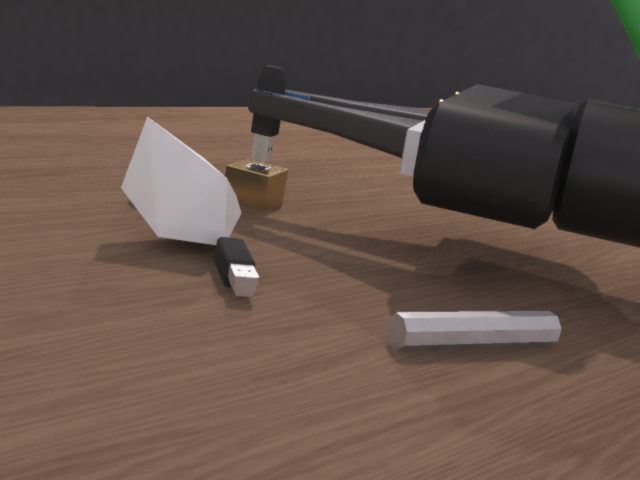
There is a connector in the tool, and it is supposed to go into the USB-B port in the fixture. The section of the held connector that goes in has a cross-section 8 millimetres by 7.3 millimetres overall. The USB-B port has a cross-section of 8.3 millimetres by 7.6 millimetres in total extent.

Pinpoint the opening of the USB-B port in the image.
(257,166)
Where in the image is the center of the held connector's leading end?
(260,159)
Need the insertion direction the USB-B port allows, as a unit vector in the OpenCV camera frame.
[-0.17, 0.94, 0.28]
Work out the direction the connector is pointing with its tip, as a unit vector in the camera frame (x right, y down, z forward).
[-0.16, 0.95, 0.27]
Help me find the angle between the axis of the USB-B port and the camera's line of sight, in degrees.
77.0
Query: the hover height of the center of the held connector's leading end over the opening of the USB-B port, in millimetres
3.5
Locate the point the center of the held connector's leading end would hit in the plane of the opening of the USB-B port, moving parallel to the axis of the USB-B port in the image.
(259,167)
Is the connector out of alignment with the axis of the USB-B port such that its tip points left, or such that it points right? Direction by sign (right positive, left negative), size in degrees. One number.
0.8
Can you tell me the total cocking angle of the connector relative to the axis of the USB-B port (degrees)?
1.1
